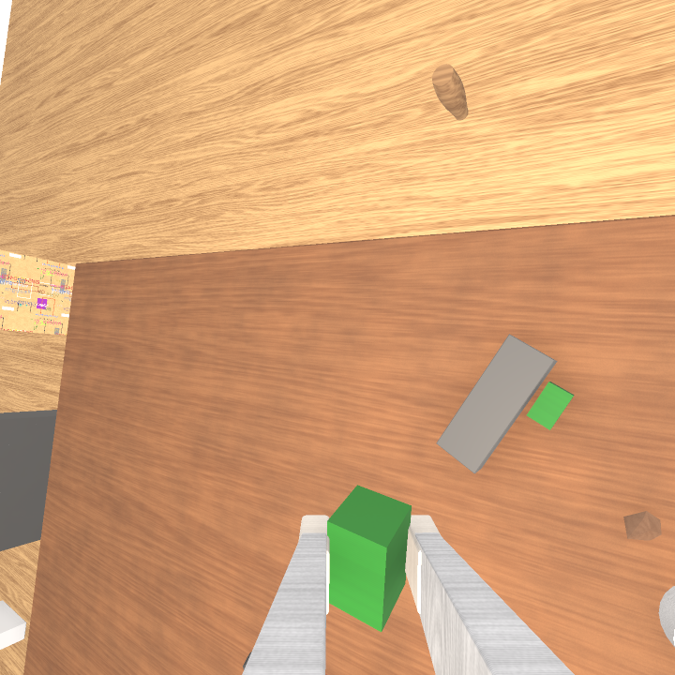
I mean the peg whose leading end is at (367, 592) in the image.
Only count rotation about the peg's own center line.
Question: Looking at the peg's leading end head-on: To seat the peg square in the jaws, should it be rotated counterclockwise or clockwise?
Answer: clockwise
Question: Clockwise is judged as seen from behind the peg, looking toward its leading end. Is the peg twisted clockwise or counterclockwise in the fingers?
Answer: clockwise
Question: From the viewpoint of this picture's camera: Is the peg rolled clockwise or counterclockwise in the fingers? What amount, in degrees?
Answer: 31.3° clockwise
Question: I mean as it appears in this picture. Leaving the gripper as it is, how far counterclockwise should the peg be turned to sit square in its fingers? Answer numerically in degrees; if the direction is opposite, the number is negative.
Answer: 31.3
